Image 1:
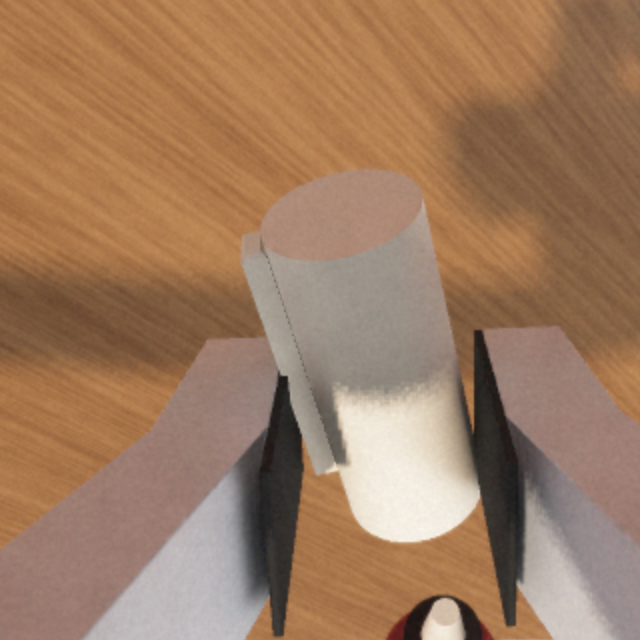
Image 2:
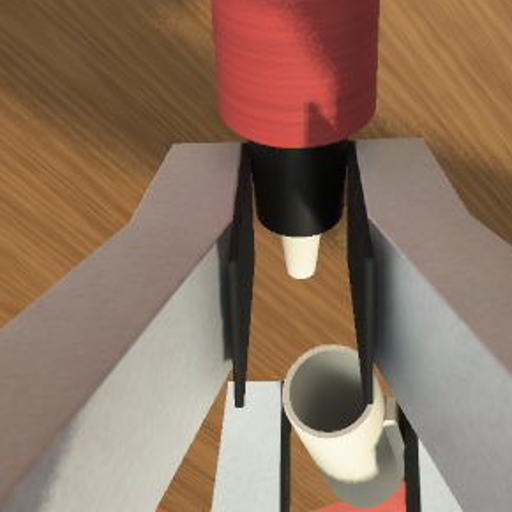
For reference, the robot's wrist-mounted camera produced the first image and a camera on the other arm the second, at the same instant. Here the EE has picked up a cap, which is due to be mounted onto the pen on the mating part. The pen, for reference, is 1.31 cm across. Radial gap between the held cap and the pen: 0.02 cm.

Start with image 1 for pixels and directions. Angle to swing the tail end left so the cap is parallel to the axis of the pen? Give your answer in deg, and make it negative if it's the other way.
-12
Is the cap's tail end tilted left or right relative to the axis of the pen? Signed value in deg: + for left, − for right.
12
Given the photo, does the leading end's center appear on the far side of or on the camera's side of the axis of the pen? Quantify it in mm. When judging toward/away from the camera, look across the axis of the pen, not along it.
5 mm to the far side
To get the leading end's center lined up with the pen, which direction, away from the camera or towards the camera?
towards
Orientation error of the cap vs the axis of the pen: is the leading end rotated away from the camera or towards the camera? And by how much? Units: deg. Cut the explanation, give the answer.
18° towards
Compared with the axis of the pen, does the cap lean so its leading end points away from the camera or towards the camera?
towards
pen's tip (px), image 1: [445, 612]
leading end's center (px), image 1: [416, 488]
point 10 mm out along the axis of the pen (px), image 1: [447, 588]
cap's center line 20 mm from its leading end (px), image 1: [381, 361]
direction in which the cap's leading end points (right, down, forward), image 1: [0.19, 0.80, 0.56]
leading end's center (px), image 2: [329, 389]
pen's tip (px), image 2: [301, 268]
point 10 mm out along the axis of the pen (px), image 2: [302, 320]
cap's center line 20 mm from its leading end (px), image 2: [348, 431]
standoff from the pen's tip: 31 mm
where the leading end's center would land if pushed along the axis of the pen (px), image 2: [329, 244]
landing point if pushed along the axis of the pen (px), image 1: [414, 577]
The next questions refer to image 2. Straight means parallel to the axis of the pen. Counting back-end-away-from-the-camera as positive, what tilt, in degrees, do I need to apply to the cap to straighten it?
-19 degrees
